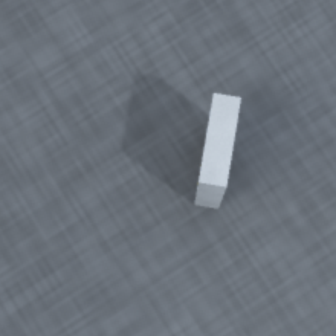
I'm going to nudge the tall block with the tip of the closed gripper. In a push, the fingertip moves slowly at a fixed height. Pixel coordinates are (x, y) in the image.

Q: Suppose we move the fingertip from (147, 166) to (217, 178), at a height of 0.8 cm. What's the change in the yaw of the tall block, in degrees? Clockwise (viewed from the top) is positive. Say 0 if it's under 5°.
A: -40
